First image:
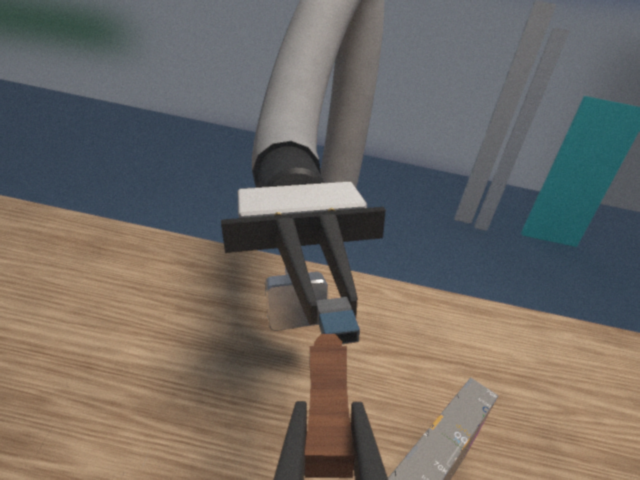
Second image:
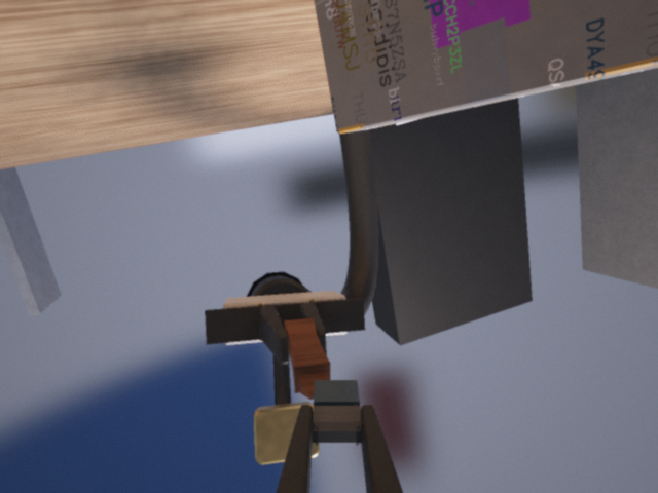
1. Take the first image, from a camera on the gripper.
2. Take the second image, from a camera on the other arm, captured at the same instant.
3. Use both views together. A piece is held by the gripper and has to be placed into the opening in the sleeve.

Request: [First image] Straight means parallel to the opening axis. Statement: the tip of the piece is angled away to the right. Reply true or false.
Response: true

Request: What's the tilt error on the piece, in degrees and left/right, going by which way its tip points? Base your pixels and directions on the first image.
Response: 11° right

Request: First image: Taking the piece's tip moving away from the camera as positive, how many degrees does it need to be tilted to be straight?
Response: -3°

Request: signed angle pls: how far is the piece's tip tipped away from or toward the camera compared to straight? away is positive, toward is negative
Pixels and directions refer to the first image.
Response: +3°

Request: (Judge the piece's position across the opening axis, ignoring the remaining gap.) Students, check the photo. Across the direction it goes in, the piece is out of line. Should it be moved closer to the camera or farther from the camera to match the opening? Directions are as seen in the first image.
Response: Farther

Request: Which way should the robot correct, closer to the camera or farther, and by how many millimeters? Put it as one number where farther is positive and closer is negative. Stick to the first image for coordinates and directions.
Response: +5 mm

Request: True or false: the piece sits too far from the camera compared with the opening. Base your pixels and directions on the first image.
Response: False

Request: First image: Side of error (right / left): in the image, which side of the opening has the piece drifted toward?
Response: Left
